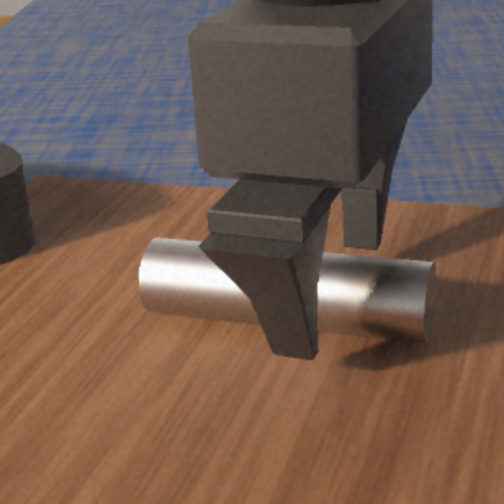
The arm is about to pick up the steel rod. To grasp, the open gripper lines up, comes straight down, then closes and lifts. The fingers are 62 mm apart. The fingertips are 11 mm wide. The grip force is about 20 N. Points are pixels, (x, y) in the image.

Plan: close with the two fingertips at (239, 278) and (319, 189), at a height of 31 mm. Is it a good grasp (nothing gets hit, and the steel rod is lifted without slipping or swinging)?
No.
